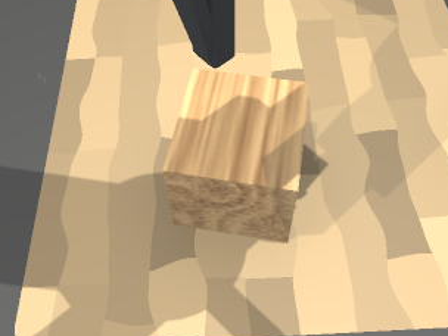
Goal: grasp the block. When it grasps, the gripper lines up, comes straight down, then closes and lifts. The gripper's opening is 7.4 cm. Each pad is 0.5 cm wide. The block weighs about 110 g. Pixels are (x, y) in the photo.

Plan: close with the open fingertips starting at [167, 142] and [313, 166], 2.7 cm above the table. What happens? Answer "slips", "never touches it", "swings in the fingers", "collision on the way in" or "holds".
holds
